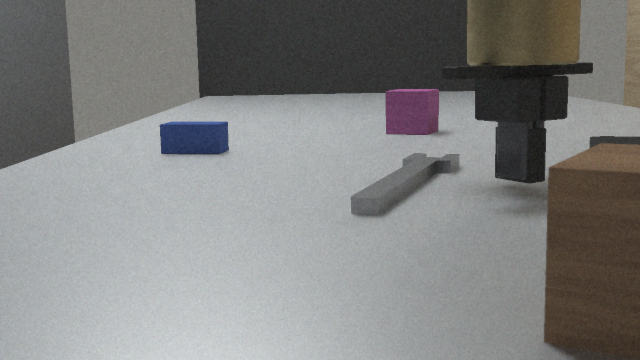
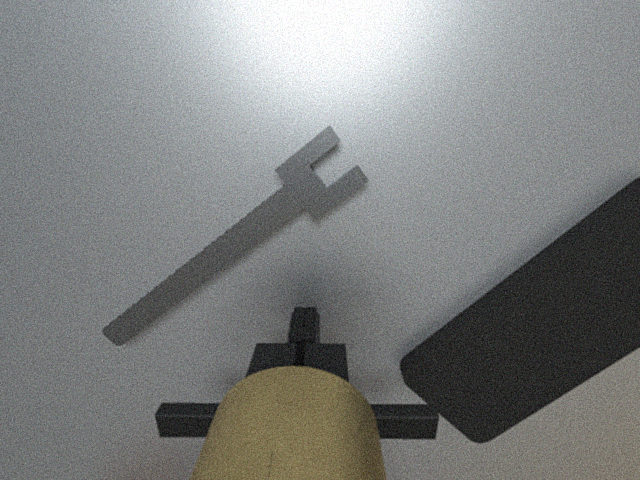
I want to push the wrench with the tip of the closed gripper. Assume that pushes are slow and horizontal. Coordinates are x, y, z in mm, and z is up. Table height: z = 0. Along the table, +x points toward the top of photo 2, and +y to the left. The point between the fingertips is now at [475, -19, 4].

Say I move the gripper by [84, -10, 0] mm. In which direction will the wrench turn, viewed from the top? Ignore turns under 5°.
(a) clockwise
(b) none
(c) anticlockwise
c

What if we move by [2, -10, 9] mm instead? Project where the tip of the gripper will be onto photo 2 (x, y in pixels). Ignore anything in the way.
[324, 334]
